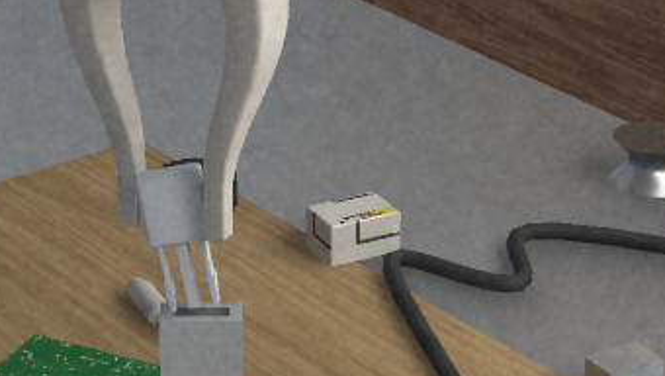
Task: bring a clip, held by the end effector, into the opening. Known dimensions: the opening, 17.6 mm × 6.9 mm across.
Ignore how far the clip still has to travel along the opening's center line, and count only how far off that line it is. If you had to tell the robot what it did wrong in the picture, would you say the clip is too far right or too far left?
I'd say it's too far left.
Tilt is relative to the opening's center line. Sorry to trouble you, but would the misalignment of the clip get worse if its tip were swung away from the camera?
No
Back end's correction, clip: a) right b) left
a
